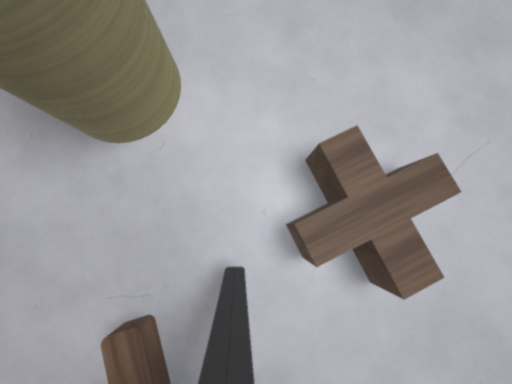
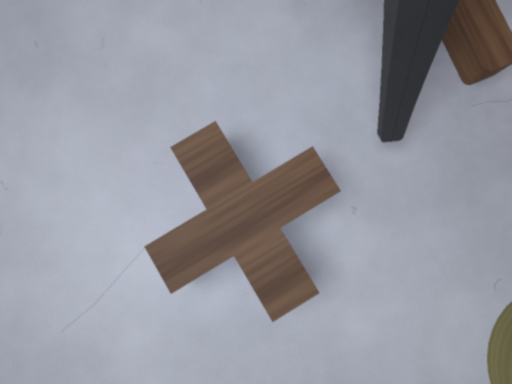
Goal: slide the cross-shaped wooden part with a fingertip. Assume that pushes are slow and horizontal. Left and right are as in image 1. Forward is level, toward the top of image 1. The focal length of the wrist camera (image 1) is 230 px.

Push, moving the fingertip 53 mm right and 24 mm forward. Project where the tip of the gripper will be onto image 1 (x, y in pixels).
(328, 226)

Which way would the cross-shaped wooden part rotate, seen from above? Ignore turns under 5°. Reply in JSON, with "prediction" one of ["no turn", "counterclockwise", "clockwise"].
{"prediction": "no turn"}
